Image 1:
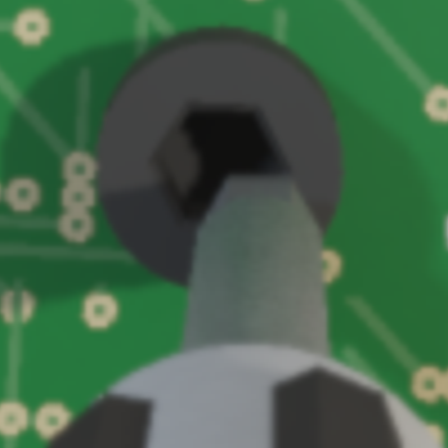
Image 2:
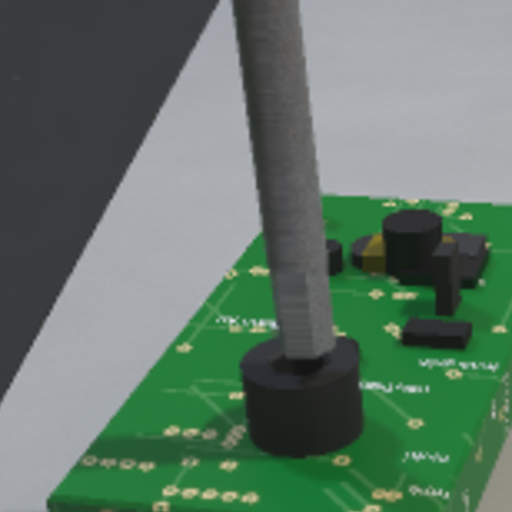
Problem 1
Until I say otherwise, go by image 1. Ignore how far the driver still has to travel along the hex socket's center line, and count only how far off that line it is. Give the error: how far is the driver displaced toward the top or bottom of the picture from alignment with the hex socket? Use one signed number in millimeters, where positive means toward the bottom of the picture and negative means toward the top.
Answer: +2.8 mm
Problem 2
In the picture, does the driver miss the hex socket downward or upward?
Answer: It misses downward in the picture.
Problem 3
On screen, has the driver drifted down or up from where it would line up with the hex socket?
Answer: Down
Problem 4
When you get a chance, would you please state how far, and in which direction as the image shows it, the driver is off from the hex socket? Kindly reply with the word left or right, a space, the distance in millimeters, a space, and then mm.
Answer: right 2.0 mm
